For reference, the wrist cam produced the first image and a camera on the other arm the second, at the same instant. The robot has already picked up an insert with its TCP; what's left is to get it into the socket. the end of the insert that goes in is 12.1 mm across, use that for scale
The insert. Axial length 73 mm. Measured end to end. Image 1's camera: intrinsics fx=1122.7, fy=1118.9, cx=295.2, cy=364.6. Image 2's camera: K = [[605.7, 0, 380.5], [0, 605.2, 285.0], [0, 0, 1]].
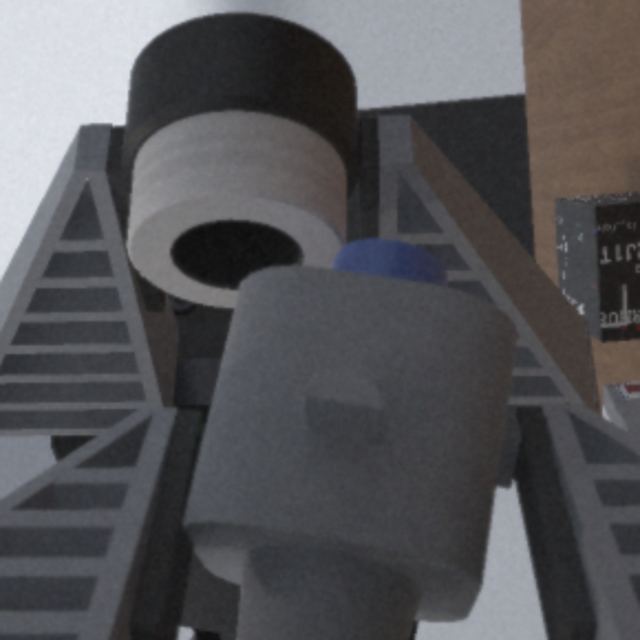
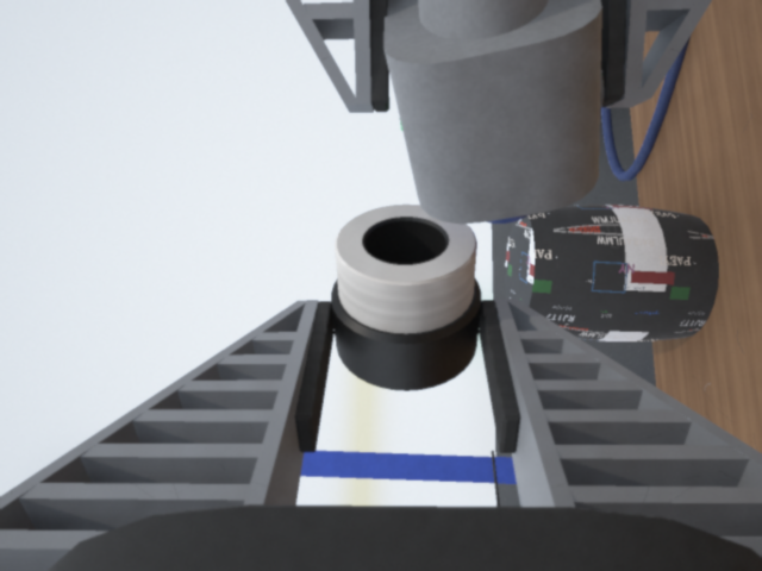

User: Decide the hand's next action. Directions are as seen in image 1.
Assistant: Tilt the insert's back end 11 degrees right and 5 degrees toward the camera, pivoting on its tip. Shift the insert 16.7 mm left and 5.3 mm away from the camera. Then slide it straight in.
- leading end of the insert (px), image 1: [391, 265]
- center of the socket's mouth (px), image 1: [237, 256]
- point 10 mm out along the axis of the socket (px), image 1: [233, 335]
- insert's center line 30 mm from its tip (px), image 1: [339, 541]
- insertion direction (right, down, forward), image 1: [0.01, -0.90, 0.44]
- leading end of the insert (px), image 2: [503, 202]
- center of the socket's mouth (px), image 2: [405, 239]
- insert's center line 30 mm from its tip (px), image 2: [484, 28]
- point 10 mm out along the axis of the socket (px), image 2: [405, 187]
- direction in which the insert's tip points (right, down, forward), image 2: [0.22, 0.72, 0.66]
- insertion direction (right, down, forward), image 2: [0.03, 0.79, 0.62]
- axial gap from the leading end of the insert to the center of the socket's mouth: 4.3 mm
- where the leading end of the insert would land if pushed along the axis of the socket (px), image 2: [501, 224]
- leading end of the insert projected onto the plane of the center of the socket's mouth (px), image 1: [390, 231]
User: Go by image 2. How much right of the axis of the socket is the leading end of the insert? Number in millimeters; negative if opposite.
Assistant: 16.4
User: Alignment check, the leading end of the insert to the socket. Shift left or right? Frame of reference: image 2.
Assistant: left
